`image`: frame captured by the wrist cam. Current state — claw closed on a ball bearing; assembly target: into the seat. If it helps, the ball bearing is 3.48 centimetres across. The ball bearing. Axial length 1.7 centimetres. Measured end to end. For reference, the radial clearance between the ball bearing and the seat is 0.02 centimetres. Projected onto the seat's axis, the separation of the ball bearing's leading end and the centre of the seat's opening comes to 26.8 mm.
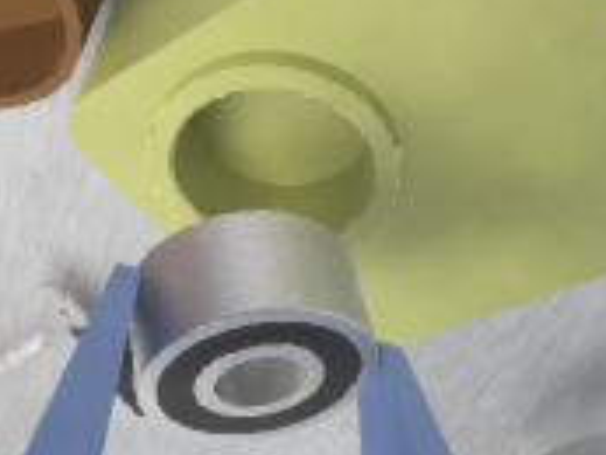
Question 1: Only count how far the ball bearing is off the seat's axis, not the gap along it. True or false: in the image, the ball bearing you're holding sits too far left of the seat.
True

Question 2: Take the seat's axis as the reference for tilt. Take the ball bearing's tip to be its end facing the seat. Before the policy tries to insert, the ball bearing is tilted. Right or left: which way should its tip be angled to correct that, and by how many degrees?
Right, 15.3 degrees

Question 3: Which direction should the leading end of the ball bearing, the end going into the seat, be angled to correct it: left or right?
right

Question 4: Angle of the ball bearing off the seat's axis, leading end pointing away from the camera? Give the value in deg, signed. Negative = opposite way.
-2.2
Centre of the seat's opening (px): (272, 175)
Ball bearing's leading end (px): (242, 288)
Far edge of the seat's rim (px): (261, 244)
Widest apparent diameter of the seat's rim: 202 px
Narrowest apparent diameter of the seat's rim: 152 px
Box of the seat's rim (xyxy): [172, 91, 373, 245]
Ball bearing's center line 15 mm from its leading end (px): (258, 370)
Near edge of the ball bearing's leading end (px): (254, 210)
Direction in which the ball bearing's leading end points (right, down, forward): [-0.18, -0.79, 0.59]
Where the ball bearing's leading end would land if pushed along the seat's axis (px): (260, 173)
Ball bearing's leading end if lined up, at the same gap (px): (256, 290)
